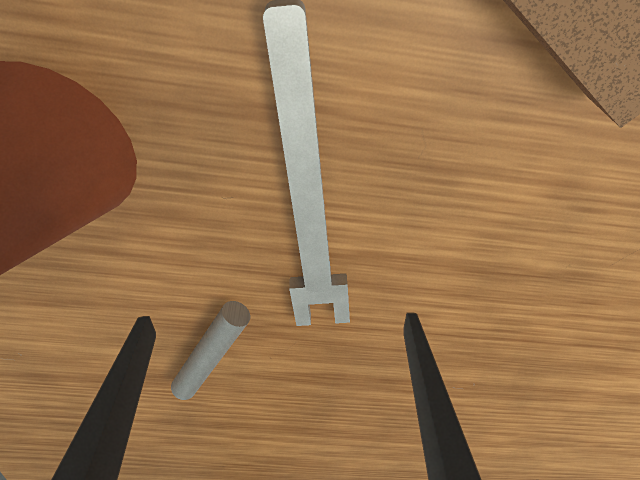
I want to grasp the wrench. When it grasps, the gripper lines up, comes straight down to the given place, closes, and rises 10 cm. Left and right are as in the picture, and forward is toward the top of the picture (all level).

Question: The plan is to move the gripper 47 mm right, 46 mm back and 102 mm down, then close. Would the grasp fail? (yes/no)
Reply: yes

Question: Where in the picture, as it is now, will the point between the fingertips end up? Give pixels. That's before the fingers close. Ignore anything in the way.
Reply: (383, 219)

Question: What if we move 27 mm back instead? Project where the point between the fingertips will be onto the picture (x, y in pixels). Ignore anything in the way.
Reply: (284, 374)

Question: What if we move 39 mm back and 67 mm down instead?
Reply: (291, 257)
